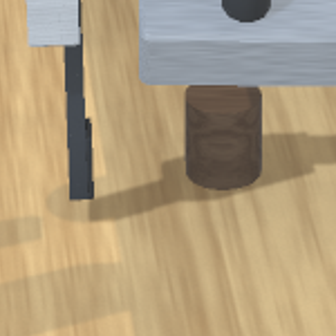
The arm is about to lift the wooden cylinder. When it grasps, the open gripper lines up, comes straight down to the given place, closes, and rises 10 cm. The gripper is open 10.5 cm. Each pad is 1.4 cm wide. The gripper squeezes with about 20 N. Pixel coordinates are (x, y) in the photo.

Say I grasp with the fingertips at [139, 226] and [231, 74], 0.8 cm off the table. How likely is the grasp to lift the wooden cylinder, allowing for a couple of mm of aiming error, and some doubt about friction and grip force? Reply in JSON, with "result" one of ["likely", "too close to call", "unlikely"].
{"result": "too close to call"}
